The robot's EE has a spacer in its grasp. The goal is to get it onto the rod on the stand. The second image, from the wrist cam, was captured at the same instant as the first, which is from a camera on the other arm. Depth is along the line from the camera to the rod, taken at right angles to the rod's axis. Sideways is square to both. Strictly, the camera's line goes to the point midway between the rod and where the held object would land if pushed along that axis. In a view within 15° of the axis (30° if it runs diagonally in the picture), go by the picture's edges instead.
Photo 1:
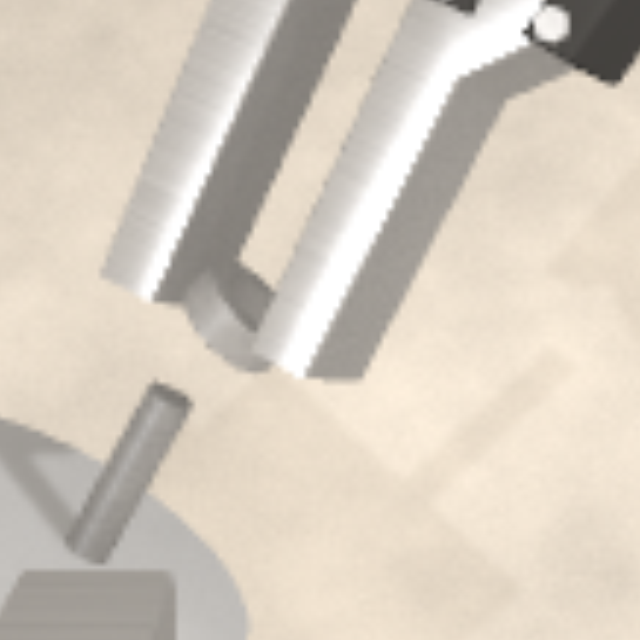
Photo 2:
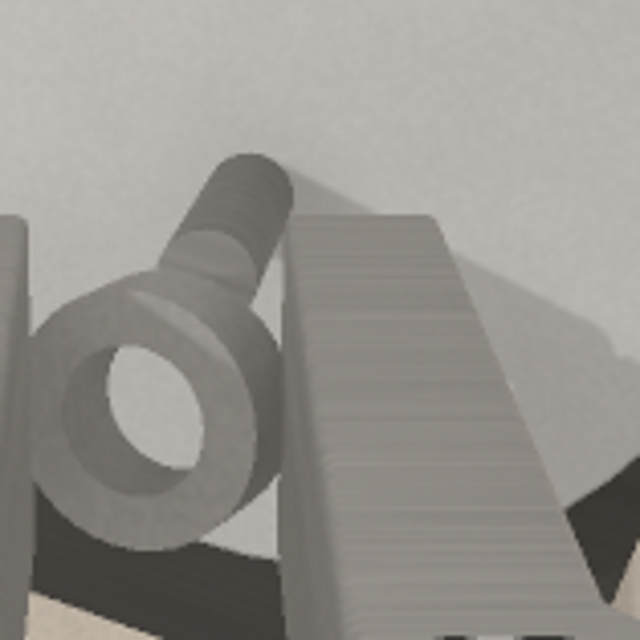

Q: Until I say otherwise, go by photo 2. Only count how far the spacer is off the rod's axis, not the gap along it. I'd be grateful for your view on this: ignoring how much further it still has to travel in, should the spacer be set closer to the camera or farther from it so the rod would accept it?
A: closer

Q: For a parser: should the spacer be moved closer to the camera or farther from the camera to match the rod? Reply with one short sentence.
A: It should be moved closer to the camera.

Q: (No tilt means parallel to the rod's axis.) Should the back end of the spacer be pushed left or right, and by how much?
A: Right, 16°

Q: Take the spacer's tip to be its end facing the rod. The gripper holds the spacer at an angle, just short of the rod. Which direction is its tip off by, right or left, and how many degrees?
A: Right, 16 degrees

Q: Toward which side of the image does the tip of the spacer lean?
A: Right
